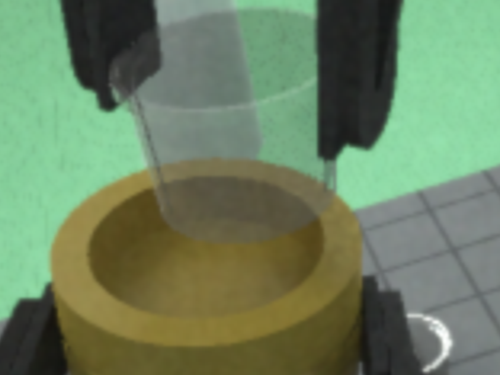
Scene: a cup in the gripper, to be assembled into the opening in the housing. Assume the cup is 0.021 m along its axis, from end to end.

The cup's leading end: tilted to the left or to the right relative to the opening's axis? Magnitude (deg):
Right, 5°

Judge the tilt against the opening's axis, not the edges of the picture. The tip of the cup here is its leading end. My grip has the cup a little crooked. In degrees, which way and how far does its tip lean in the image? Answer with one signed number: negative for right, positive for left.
-5°
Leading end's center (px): (248, 191)
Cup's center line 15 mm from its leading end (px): (233, 95)
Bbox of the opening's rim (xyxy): [87, 176, 324, 318]
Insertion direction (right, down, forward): [0.03, 0.84, 0.54]
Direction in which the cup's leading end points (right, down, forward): [0.11, 0.85, 0.52]
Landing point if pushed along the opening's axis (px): (250, 237)
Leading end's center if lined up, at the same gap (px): (202, 193)
